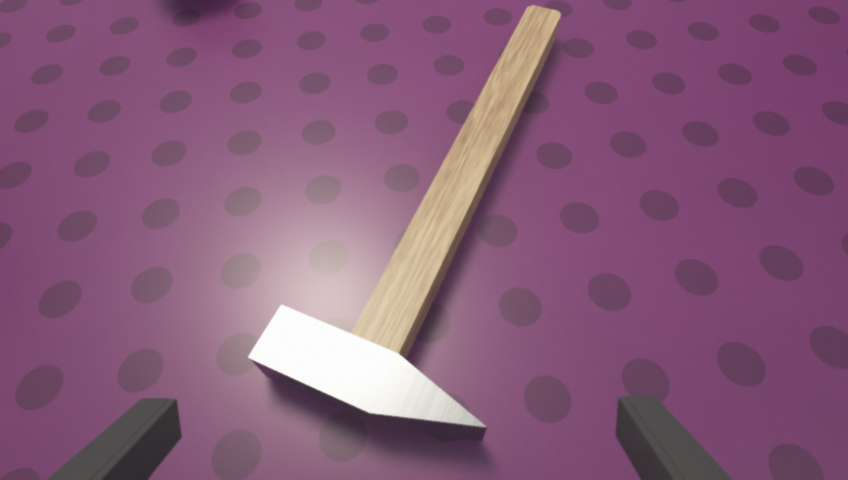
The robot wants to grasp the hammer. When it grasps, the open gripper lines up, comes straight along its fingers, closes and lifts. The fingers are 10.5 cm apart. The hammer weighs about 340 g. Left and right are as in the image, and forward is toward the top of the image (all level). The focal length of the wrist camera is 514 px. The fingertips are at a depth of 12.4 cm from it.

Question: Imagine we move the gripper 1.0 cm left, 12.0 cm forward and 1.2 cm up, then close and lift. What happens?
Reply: The fingers miss it, and close on air.

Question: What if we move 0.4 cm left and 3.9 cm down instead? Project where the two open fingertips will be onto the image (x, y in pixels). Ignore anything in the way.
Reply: [220, 448] and [563, 447]

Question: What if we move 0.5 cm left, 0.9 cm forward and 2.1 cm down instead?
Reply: [202, 402] and [570, 400]

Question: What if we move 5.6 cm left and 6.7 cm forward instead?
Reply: [57, 199] and [389, 194]

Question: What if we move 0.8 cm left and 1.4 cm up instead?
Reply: [118, 402] and [599, 399]

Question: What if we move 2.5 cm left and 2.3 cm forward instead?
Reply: [111, 328] and [503, 325]

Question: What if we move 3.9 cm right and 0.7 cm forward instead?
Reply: [343, 387] and [771, 385]

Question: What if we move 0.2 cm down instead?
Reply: [182, 419] and [614, 417]

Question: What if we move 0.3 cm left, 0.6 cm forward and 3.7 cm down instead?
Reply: [226, 426] and [565, 424]
